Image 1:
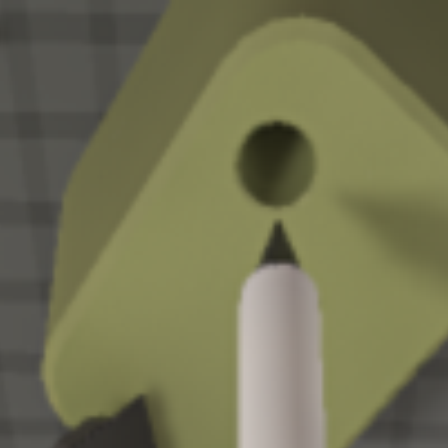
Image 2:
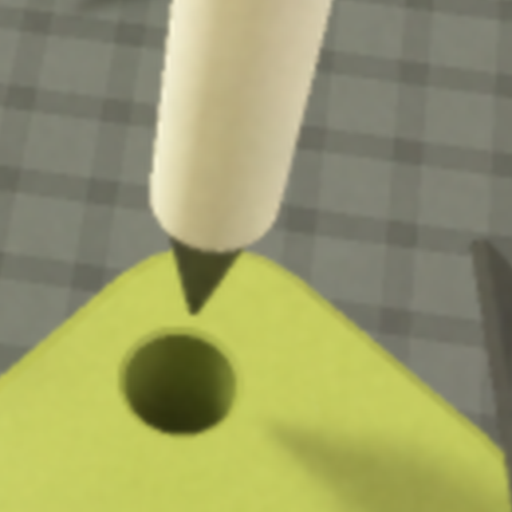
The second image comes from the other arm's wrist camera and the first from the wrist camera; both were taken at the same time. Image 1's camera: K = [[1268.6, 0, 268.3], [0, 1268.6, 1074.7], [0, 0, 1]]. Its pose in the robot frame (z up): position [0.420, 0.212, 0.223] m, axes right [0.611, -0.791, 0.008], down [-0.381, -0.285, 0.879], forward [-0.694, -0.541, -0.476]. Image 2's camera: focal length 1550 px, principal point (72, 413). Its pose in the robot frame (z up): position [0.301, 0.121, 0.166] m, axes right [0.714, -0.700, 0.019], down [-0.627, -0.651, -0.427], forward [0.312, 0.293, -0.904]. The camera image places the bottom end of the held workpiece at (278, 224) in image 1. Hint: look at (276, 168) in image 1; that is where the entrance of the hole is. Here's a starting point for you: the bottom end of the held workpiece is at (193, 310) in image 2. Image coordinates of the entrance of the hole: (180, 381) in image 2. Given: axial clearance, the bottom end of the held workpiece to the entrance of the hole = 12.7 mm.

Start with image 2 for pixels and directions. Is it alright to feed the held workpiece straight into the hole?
Yes. It's lined up and straight, so slide it straight in.
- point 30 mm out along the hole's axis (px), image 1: (279, 306)
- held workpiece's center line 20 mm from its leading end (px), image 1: (280, 320)
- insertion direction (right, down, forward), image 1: [-0.01, -0.88, 0.48]
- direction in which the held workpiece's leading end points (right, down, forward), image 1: [-0.01, -0.88, 0.48]
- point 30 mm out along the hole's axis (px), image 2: (215, 191)
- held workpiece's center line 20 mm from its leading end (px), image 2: (219, 169)
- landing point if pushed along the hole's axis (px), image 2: (180, 381)
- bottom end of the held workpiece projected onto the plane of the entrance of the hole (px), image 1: (276, 168)
